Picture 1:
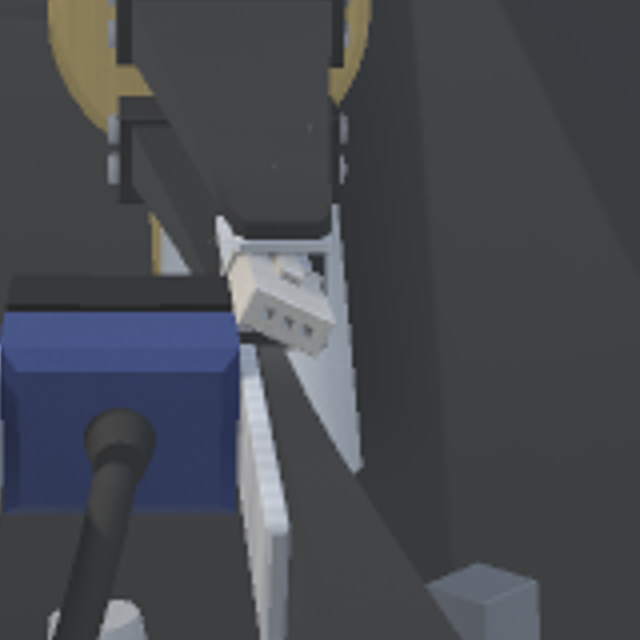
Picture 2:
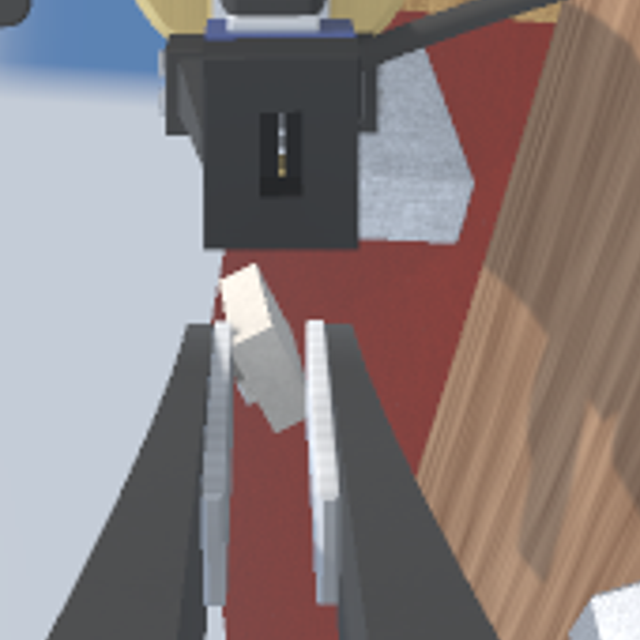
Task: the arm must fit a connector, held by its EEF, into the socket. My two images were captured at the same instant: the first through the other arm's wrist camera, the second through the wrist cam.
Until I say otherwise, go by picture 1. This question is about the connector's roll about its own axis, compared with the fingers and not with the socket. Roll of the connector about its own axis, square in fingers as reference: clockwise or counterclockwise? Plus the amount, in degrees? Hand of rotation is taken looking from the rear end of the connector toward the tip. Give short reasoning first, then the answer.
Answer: Across its tip, its midline runs from (246, 303) to (326, 341)
Square in the fingers, that would run from (241, 322) to (331, 322)
So it's rolled about 26° counterclockwise
So: 26 degrees counterclockwise

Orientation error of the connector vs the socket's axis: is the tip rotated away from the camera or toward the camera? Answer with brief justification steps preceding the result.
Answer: Tip at (286, 322)
20 mm back along its center line: (272, 279)
If it were straight, that would be at (272, 264)
The difference has a component of 14.2 px away from the camera
At about 7.37 px/mm, that's 14.2 / 7.37 = 1.9 mm
Its rear end leans asin(1.9 / 20) = 5° that way, so its tip points toward the camera
So: toward

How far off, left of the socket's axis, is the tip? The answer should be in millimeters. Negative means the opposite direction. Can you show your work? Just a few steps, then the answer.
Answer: Tip at (286, 322), socket at (120, 351)
Gap along the axis ≈ 0.6 mm
Pushed straight in, it lands at (287, 324)
Its miss has a component of 169.3 px right
Scale that way ≈ 8.65 px/mm
Offset = 169.3 / 8.65 = 19.6 mm
So: -19.6

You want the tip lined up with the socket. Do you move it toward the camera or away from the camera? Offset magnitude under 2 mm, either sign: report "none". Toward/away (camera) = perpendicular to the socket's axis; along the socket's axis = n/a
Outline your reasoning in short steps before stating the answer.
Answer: Picture 1: tip at (286, 322), socket at (120, 351)
Picture 2: tip at (255, 305), socket at (281, 155)
Let g be the gap along the axis, d the offset away from picture 1's camera, and s the offset to the right in picture 1
s ≈ 19.6 mm
In picture 1 it looks 3.3 mm out along the axis: 0.38 g - 0.92 d + 0.12 s = 3.3
In picture 2 it looks -3.8 mm across the axis (right is positive): 0.99 d - 0.16 s = -3.8
Solving: g = 0.9 mm, d = -0.7 mm
So: none

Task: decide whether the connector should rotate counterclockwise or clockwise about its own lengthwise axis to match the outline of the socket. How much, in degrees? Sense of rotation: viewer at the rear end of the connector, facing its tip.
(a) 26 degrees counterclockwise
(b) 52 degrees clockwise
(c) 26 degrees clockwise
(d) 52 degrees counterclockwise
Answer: c
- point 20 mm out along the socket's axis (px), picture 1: (120, 291)
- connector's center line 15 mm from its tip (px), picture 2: (267, 353)
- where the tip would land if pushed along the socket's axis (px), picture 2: (255, 303)

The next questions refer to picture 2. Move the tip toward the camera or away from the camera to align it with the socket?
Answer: toward

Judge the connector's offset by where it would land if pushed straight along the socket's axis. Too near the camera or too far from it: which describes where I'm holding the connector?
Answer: Too far from it.
